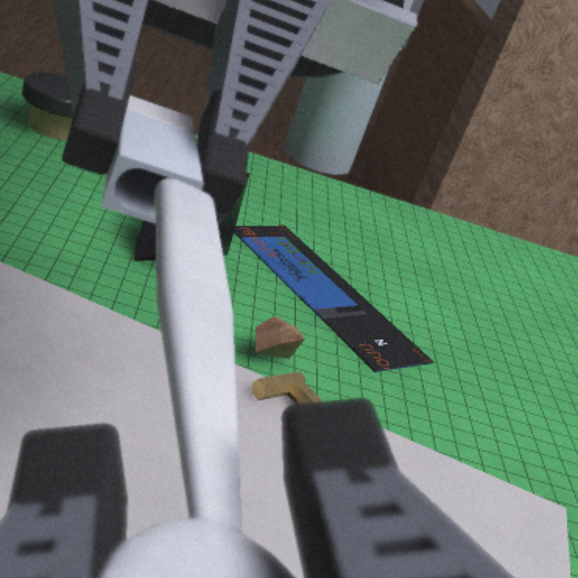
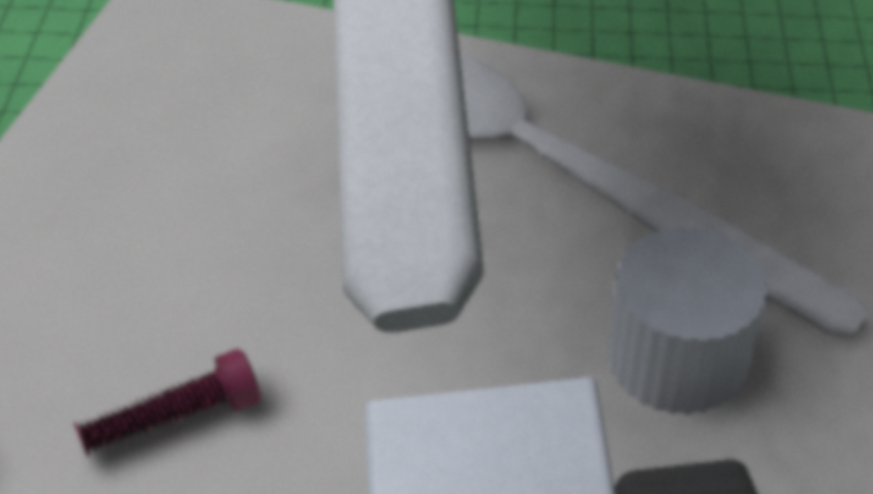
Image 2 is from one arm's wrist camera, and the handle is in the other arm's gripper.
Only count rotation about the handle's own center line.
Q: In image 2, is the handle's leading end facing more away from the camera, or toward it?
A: toward

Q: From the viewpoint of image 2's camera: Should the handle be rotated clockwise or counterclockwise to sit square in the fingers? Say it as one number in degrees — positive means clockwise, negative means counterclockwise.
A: 30

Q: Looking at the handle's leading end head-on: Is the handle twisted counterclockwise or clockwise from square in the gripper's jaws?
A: counterclockwise

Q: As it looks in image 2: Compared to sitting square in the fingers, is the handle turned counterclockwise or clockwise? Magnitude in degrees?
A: counterclockwise, 30 deg
